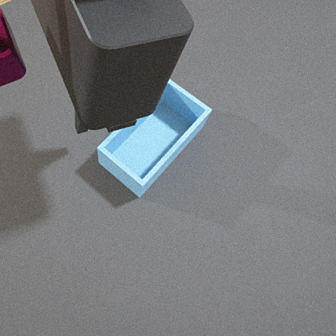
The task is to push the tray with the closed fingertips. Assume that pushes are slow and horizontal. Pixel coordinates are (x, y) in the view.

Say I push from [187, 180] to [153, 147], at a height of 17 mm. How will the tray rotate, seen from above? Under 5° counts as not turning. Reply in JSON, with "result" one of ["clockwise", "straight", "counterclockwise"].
{"result": "clockwise"}
